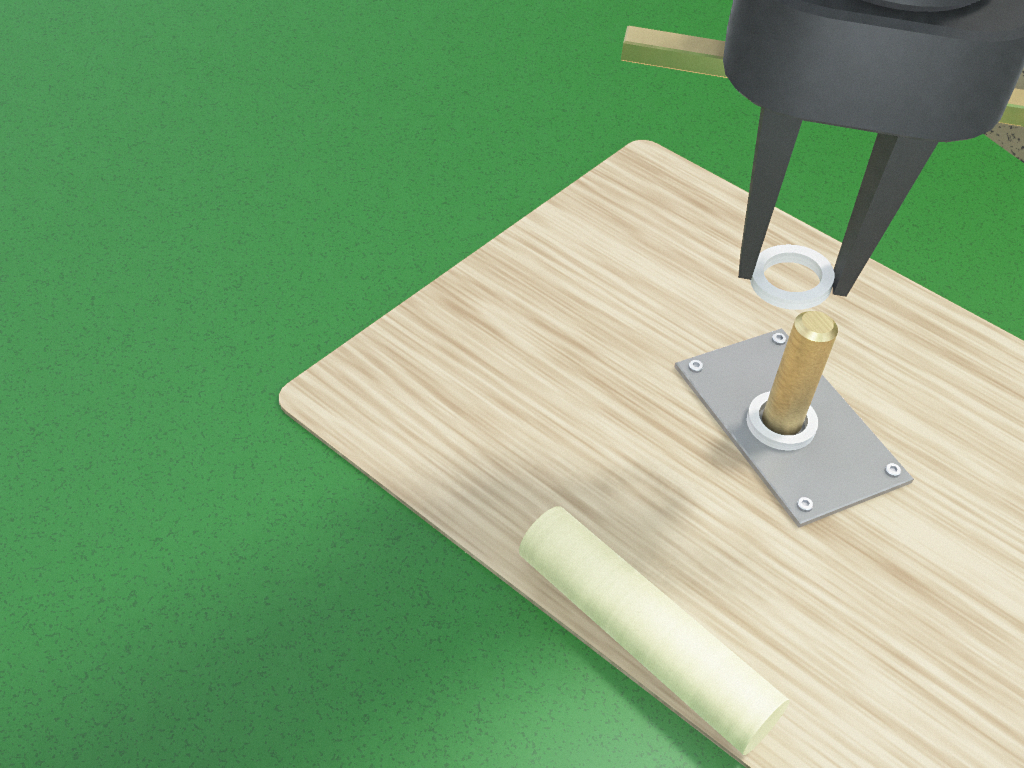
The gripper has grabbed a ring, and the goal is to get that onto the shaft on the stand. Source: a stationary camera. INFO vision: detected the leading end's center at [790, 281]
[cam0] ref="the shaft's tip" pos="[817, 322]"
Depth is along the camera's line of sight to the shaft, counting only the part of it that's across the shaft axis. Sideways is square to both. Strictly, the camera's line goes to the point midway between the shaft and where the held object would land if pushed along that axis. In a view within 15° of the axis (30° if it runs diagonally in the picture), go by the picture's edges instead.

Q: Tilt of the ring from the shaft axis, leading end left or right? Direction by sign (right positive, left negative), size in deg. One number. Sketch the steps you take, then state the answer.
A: Leading end at [790, 281]
10 mm back along its center line: [795, 257]
If it were straight, that would be at [798, 257]
The difference has a component of 3.1 px left
At about 3.38 px/mm, that's 3.1 / 3.38 = 0.9 mm
Its back end leans asin(0.9 / 10) = 5° that way, so its leading end points right
Answer: 5

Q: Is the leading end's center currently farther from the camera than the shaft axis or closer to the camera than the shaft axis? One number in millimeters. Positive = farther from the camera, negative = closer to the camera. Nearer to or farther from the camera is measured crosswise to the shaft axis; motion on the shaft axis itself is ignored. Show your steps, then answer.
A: Leading end at [790, 281], shaft at [817, 322]
Gap along the axis ≈ 25.7 mm
Pushed straight on, it lands at [771, 340]
Its miss has a component of 31.8 px closer to the camera
Scale that way ≈ 2.06 px/mm
Offset = 31.8 / 2.06 = 15.4 mm
Answer: -15.4
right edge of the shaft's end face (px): [833, 326]
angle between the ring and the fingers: 6 degrees
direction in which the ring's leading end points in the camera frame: [0.04, 0.66, 0.75]
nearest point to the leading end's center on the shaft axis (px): [839, 263]
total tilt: 6 degrees
